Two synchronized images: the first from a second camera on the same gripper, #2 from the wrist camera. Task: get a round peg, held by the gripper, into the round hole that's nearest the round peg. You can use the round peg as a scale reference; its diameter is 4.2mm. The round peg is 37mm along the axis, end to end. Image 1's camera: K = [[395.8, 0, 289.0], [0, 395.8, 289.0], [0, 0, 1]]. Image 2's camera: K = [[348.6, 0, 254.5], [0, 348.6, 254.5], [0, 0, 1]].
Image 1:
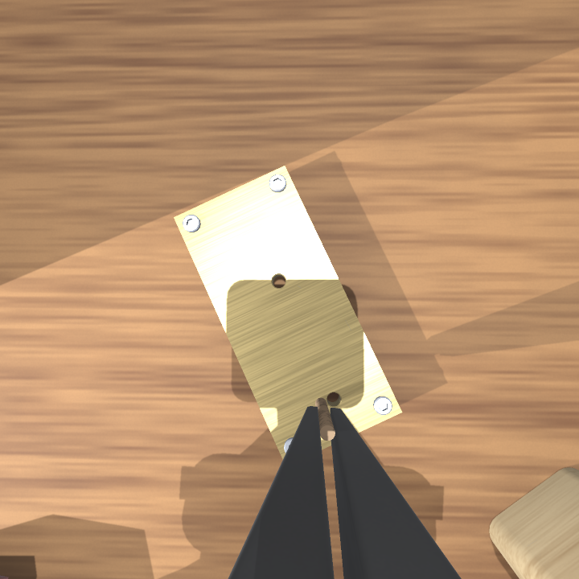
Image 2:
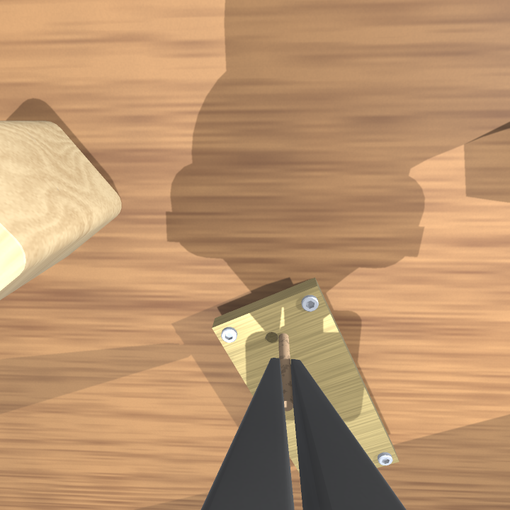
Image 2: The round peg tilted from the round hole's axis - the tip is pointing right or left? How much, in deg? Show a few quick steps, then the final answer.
Tip at (283, 337)
30 mm back along its center line: (286, 389)
If it were straight, that would be at (285, 389)
The difference has a component of 0.2 px right
At about 3.0 px/mm, that's 0.2 / 3.0 = 0.1 mm
Its rear end leans asin(0.1 / 30) = 0° that way
Answer: 0 degrees
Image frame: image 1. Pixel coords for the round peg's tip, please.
(320, 403)
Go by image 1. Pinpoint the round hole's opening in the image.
(333, 399)
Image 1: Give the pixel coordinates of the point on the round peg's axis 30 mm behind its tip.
(325, 426)
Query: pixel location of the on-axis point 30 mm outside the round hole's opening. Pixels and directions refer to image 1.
(342, 421)
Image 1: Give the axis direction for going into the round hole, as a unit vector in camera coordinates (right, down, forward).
[0.03, 0.06, 1.00]
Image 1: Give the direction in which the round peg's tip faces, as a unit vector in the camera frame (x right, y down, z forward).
[0.03, 0.07, 1.00]
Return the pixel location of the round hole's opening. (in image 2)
(271, 338)
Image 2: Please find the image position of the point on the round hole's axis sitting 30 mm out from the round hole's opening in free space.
(271, 389)
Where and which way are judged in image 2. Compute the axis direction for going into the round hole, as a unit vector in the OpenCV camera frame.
[0.05, -0.36, 0.93]
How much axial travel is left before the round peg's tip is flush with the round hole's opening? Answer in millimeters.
1.2 mm
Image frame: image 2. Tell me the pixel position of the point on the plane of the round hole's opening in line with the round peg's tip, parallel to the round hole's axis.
(283, 335)
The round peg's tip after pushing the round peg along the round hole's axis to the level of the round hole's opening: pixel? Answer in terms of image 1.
(320, 402)
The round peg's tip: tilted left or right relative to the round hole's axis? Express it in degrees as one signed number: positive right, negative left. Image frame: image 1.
0
